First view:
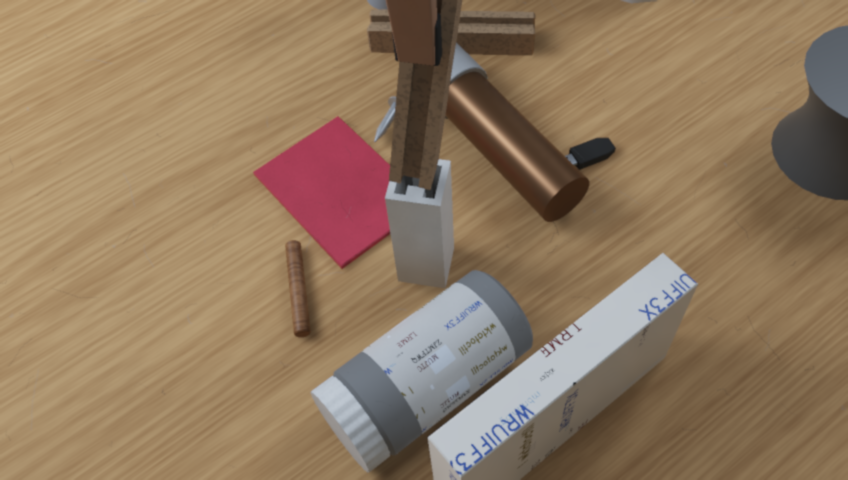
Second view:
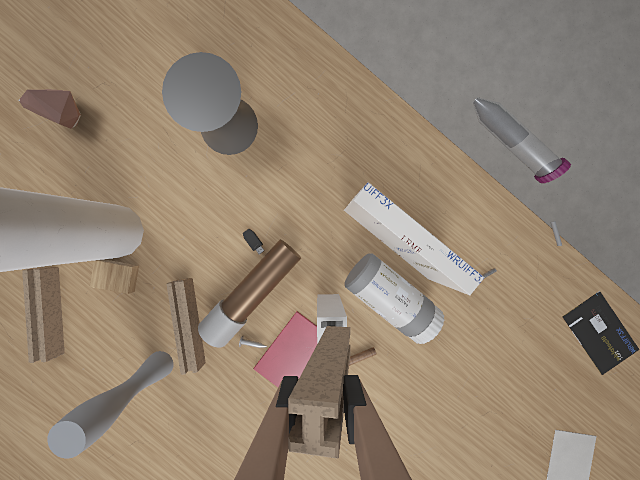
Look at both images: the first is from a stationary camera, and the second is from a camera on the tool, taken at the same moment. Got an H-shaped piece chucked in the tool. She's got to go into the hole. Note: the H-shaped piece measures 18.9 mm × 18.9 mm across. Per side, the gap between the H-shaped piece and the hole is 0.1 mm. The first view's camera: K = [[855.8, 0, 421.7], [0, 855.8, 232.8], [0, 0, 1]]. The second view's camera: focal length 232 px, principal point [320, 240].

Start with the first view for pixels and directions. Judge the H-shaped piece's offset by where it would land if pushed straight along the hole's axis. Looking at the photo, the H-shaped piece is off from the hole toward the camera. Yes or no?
Yes
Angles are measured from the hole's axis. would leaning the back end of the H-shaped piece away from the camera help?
no
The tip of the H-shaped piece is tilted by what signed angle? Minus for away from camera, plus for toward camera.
+8.0°
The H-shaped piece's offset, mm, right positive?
-1.7 mm
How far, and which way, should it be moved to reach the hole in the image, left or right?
1.7 mm right
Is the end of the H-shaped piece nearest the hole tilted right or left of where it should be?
left
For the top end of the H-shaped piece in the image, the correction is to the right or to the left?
left
